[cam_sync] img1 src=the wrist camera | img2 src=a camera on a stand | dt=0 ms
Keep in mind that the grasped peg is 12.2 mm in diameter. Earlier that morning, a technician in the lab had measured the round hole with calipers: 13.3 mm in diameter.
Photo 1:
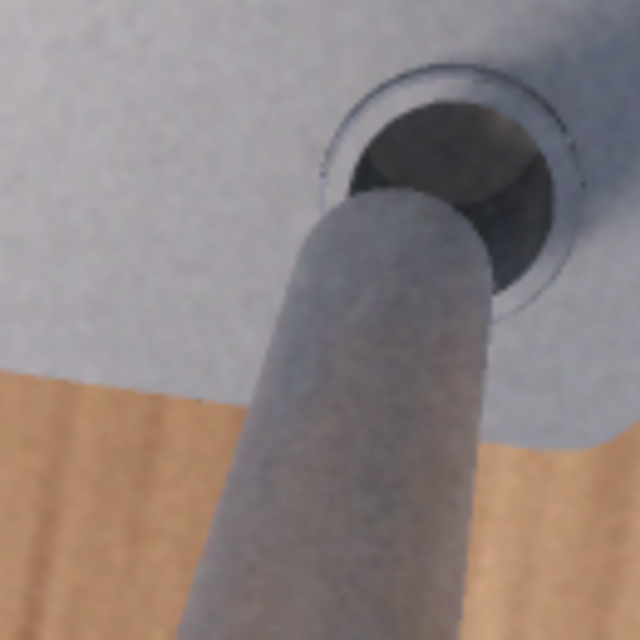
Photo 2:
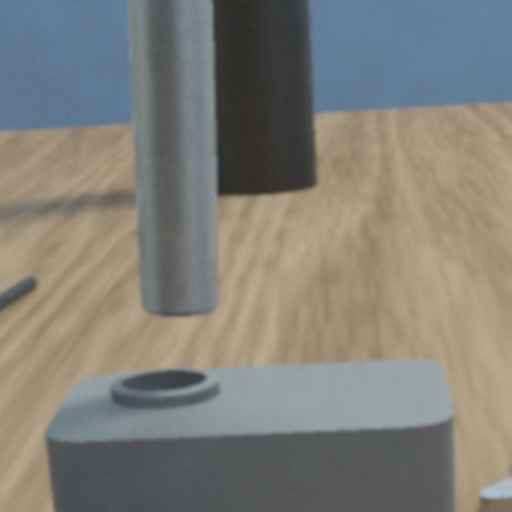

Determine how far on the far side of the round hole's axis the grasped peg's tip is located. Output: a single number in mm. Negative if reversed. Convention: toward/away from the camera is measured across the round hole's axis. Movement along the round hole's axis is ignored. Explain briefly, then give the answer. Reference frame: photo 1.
Photo 1: tip at x=393, y=283, round hole at x=451, y=203
Photo 2: tip at x=180, y=310, round hole at x=164, y=380
Let g be the gap along the axis, d the offset away from photo 1's camera, and s the offset to the right in photo 1
s ≈ -3.4 mm
In photo 1 it looks 4.7 mm out along the axis: 0.28 g + 0.96 d + 0.03 s = 4.7
In photo 2 it looks 10.5 mm out along the axis: 0.97 g + 0.24 d = 10.5
Solving: g = 10.3 mm, d = 2.0 mm
So: 2.0
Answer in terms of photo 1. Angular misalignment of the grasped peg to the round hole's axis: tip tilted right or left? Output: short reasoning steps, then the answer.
Tip at x=393, y=283
30 mm back along its center line: x=353, y=476
If it were straight, that would be at x=380, y=475
The difference has a component of 26.4 px left
At about 20.03 px/mm, that's 26.4 / 20.03 = 1.3 mm
Its tail end leans asin(1.3 / 30) = 2° that way, so its tip points right
So: Right
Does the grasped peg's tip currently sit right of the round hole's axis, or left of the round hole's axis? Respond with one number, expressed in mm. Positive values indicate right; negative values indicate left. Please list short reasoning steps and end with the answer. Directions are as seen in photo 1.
Tip at x=393, y=283, round hole at x=451, y=203
Gap along the axis ≈ 10.3 mm
Pushed straight in, it lands at x=397, y=232
Its miss has a component of 52.7 px left
Scale that way ≈ 15.64 px/mm
Offset = 52.7 / 15.64 = 3.4 mm
So: -3.4
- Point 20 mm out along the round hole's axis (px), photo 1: x=450, y=305
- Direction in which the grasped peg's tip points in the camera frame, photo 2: [0.02, 0.94, 0.35]
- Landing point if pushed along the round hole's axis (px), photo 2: x=185, y=375
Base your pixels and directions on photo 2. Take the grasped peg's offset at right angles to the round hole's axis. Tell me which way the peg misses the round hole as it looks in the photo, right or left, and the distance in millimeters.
Right, 3.3 millimeters
